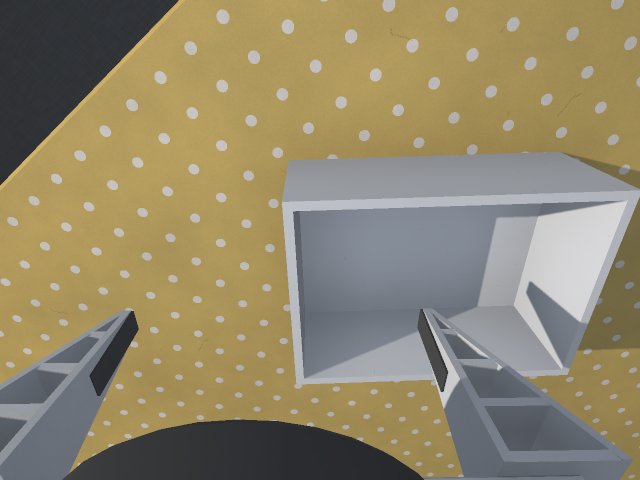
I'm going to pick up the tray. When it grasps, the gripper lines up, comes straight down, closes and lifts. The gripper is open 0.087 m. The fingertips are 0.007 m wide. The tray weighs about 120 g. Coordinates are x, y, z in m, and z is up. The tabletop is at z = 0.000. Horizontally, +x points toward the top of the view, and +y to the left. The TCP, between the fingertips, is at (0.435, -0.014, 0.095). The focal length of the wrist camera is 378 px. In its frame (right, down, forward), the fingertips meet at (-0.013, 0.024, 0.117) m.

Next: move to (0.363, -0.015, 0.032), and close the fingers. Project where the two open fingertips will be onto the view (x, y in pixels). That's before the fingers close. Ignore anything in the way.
(214, 345) and (374, 343)

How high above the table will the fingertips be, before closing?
0.032 m

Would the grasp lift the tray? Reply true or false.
false

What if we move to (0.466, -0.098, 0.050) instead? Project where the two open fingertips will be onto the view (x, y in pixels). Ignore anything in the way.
(391, 172) and (619, 173)

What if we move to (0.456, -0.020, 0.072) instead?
(167, 226) and (426, 226)
